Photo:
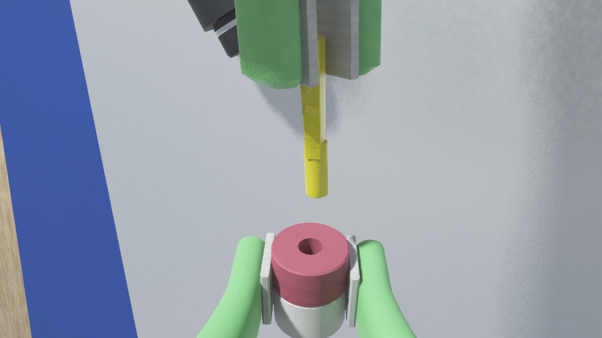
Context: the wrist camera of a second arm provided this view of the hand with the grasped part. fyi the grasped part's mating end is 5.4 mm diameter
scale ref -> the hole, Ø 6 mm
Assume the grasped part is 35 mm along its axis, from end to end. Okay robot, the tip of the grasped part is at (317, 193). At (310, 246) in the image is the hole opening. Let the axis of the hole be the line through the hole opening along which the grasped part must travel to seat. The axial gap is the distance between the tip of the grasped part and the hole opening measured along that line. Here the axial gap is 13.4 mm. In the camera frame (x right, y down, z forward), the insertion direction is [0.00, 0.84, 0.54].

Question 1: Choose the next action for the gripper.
Tilt the grasped part's rear end 3.0 degrees right and 10.1 degrees closer to the camera, pivoting on its leading end. Shift the grasped part 1 mm left and 3 mm closer to the camera. Then push it straight in.
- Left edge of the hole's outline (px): (298, 246)
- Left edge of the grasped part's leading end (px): (305, 193)
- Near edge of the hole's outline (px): (310, 254)
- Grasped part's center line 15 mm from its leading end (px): (315, 132)
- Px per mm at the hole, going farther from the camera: 2.8
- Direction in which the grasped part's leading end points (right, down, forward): [0.04, 0.92, 0.38]
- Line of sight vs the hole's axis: 48.2 degrees
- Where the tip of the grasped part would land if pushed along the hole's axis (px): (316, 237)
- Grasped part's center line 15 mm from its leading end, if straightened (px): (318, 136)
